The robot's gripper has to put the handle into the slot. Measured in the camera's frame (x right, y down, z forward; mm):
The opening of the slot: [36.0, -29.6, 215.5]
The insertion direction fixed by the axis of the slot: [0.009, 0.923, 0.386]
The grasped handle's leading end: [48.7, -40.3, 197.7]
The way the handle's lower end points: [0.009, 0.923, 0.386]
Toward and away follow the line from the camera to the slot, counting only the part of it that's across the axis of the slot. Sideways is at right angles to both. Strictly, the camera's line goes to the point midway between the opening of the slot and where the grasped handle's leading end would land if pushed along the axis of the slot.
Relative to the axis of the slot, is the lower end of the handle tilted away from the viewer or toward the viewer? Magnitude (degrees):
0.0°
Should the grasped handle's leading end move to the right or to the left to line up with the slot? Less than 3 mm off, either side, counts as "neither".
left
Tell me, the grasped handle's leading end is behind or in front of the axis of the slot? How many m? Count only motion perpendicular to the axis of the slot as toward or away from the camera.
in front, 0.0094 m
